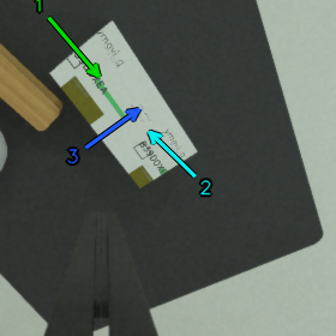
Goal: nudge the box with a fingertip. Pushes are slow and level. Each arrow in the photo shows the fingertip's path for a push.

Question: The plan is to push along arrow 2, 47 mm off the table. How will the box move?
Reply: It slides along with almost no turn.
